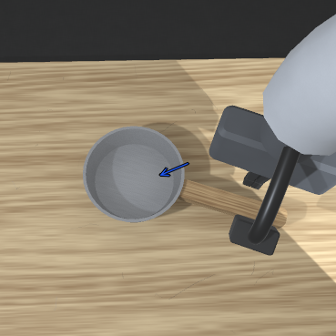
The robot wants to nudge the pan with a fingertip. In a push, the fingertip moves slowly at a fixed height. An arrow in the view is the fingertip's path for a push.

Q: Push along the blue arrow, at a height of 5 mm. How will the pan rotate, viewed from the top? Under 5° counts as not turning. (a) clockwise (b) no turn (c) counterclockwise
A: b
